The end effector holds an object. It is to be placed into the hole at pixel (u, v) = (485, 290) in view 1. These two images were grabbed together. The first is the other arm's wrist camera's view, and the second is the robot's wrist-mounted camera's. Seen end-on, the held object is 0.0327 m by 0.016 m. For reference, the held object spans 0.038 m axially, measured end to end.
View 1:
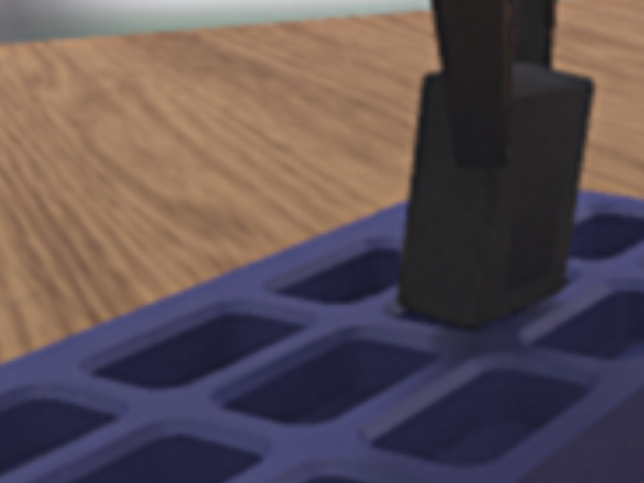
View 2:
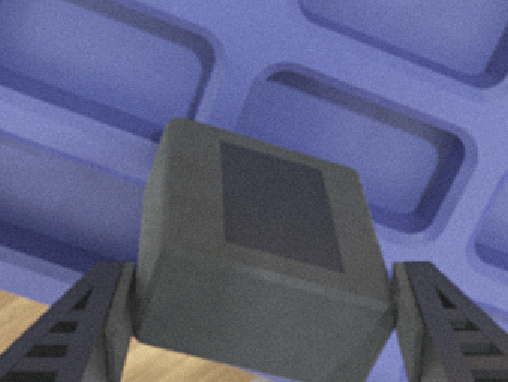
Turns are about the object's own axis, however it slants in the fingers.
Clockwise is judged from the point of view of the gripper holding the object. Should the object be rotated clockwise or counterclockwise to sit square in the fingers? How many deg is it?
20 degrees counterclockwise

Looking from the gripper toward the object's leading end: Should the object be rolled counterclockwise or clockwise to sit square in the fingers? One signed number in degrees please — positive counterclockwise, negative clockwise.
+20

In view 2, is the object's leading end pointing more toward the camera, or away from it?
away

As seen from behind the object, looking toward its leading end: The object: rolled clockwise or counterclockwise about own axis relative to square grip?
clockwise

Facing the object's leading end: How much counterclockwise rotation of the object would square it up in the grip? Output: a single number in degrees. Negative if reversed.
-20
